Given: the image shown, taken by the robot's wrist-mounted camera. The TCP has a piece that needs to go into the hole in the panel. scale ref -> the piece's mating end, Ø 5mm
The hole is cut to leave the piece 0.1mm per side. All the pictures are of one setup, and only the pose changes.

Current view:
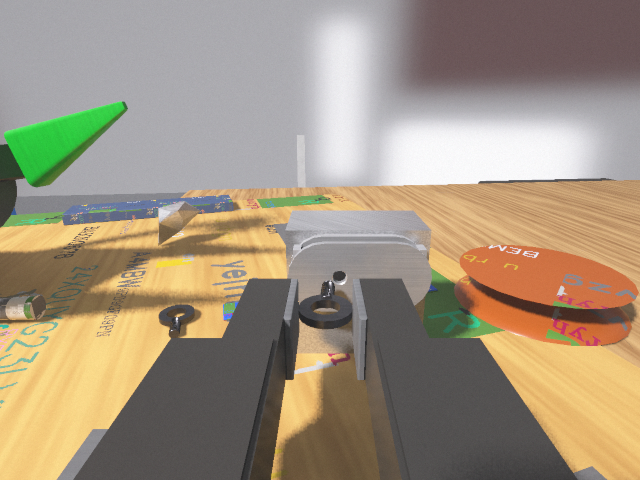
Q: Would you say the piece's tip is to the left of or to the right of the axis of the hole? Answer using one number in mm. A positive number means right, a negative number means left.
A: -4.3

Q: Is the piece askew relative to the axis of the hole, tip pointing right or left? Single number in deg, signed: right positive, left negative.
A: 3

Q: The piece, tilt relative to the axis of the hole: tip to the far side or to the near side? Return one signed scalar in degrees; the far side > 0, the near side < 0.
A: 0

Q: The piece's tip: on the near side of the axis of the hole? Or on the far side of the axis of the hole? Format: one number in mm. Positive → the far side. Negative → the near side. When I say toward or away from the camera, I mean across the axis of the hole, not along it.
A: 1.3

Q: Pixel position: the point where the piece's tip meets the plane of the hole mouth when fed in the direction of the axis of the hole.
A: [328, 281]

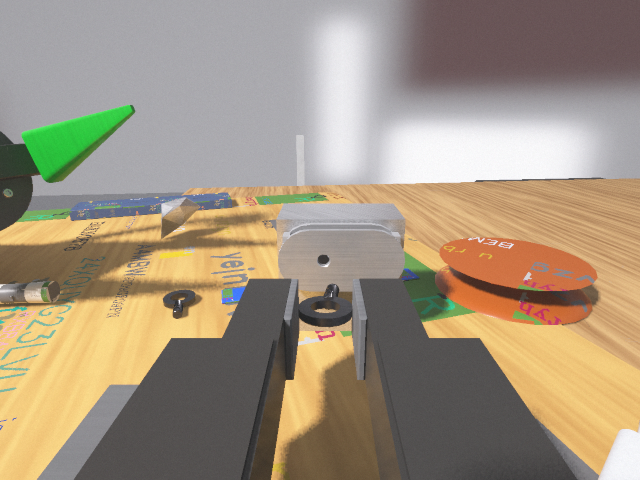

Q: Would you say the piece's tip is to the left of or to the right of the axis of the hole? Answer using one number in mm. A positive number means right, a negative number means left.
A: 3.5

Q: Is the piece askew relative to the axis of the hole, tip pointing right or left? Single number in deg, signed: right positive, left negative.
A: 9

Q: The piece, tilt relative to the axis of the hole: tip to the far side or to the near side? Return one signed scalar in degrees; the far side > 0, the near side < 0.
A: 5

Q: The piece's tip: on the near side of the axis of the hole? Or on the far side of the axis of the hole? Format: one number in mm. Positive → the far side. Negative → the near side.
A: 1.9

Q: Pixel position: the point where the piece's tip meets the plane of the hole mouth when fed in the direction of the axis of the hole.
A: [331, 264]

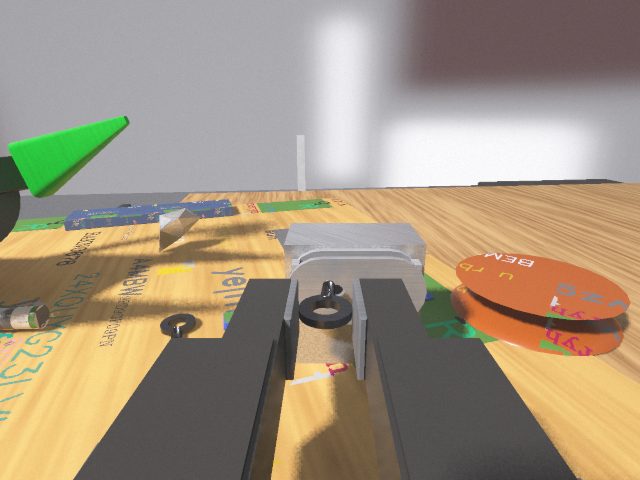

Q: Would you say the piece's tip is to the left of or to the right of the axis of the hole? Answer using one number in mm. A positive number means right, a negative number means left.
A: -2.9

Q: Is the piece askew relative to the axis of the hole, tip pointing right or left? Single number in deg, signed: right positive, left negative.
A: 4

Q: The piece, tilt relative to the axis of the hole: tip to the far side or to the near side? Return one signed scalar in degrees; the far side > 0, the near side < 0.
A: 0

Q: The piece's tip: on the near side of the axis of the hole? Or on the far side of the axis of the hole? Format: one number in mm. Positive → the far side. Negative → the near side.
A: -5.4

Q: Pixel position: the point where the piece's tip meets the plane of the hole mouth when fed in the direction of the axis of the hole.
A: [328, 279]

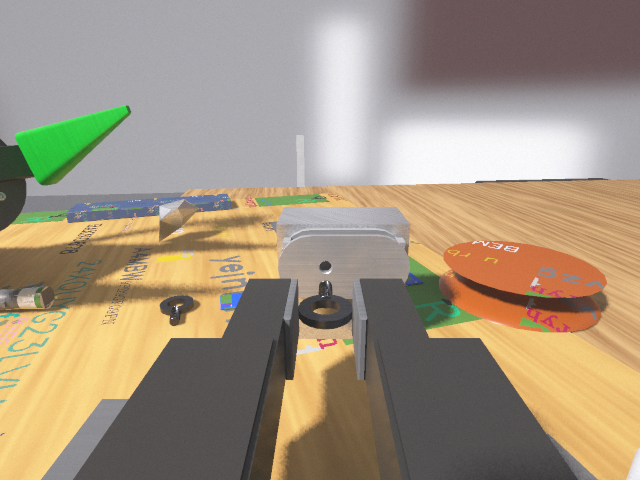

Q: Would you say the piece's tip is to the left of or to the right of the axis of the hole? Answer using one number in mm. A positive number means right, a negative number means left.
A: 0.0

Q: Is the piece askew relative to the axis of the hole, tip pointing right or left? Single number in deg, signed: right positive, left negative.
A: 0

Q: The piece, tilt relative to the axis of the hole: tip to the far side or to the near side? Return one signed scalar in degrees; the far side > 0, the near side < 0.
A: 0

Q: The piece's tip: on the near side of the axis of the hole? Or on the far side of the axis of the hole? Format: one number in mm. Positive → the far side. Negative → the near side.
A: 0.0

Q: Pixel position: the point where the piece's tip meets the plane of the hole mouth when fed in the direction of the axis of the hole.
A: [325, 267]
